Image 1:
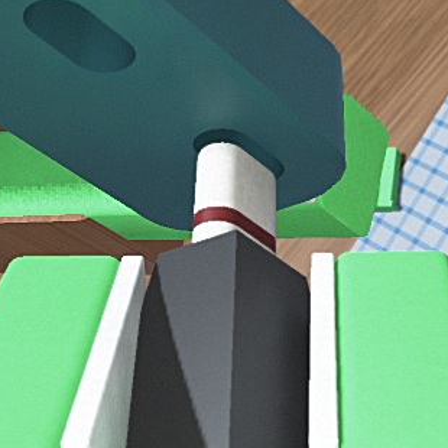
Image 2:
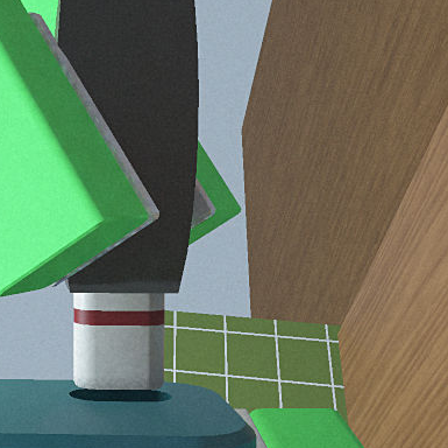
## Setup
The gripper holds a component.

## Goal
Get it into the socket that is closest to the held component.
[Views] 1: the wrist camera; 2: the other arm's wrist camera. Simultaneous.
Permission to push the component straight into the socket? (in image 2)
Yes. It's lined up and straight, so guide it straight in.

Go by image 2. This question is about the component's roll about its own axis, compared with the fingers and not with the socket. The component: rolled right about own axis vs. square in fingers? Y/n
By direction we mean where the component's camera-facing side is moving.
yes
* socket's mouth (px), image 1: (239, 157)
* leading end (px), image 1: (237, 166)
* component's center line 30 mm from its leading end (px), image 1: (227, 431)
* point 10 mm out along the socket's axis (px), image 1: (236, 235)
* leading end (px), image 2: (118, 385)
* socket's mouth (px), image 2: (120, 395)
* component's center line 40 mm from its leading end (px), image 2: (120, 71)
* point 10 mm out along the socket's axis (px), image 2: (121, 317)
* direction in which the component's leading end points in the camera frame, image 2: [0.00, 1.00, 0.03]
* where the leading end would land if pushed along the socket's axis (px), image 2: (118, 395)
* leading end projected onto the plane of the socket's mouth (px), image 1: (238, 156)
